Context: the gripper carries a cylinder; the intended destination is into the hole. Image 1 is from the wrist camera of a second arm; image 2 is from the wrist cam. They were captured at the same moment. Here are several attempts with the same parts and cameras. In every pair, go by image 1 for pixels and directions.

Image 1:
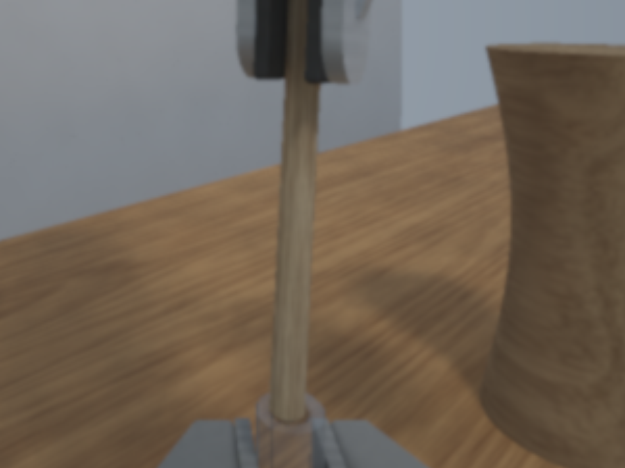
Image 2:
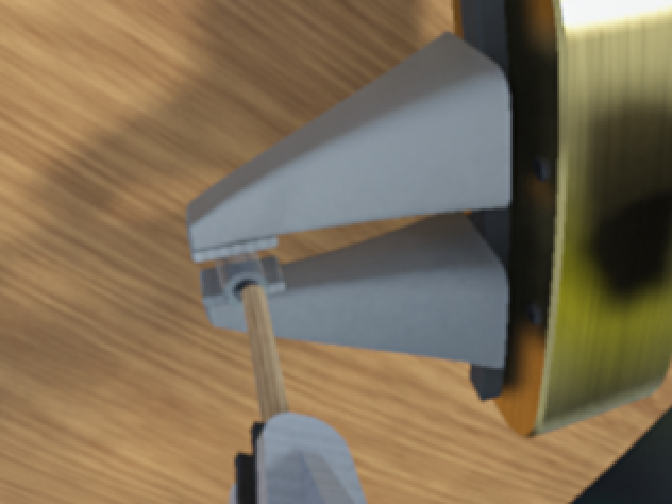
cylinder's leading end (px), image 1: (286, 414)

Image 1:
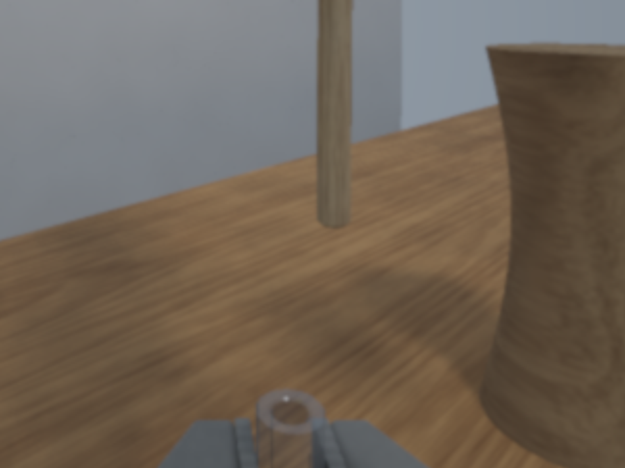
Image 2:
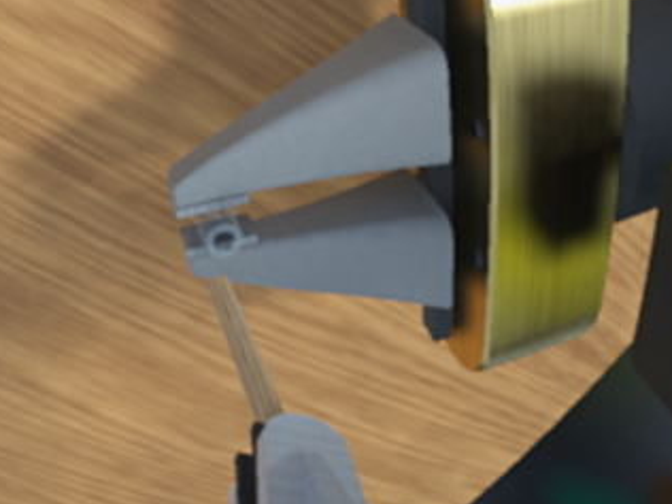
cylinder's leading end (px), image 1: (333, 223)

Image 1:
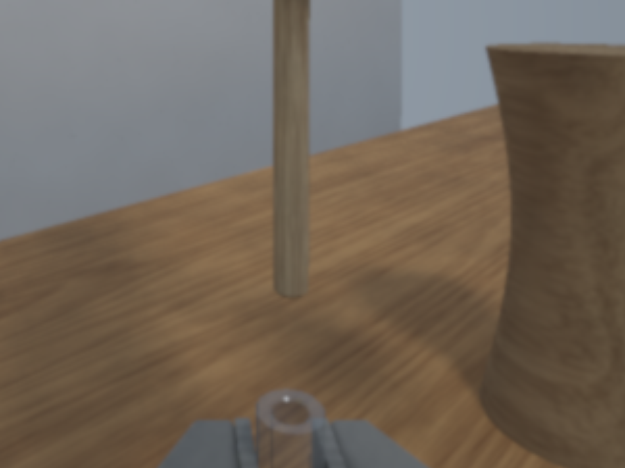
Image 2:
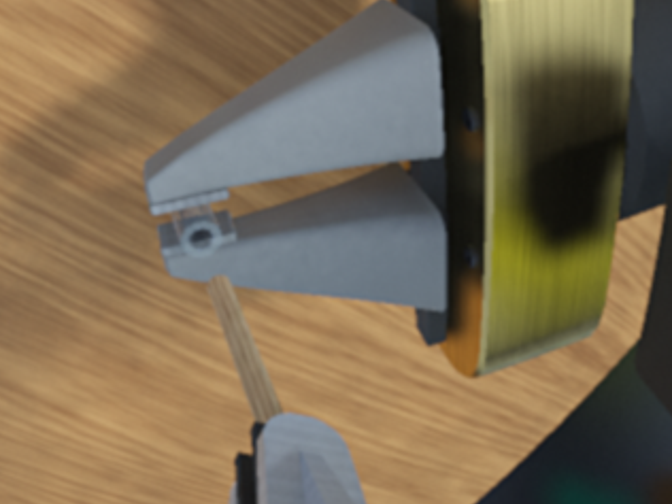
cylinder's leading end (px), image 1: (290, 292)
